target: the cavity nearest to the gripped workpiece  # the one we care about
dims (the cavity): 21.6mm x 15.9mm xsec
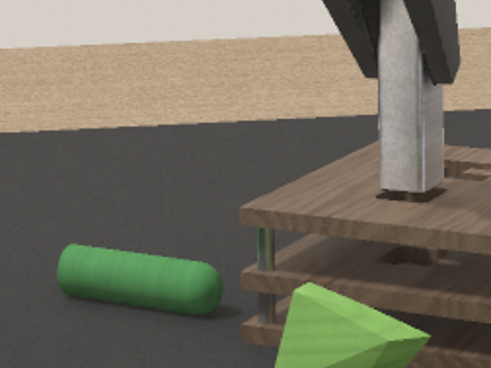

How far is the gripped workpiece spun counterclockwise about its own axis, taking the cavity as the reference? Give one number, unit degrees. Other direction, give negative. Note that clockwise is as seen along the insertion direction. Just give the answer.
0
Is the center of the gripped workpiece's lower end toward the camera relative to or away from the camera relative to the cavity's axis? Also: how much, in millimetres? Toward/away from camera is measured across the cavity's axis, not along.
Can't tell exactly from this view: probably between 8.0 mm toward and 3.0 mm away. A closer look or another angle would help.
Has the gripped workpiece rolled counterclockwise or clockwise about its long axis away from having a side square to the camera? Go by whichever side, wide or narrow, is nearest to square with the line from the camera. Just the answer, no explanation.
clockwise
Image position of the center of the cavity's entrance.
x=411, y=193
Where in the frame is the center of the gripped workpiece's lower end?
x=412, y=186
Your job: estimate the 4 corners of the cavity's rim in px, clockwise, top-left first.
x=371, y=198, x=398, y=183, x=451, y=189, x=425, y=203
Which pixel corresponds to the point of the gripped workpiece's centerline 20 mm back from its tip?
x=411, y=118
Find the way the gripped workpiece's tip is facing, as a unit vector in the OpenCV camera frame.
[0.03, 1.00, 0.05]
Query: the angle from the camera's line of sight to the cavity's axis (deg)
78
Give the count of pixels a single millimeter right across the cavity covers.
3.6
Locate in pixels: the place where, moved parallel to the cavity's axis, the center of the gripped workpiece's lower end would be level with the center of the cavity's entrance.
x=412, y=193
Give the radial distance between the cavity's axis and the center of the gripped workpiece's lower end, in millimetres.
0.3
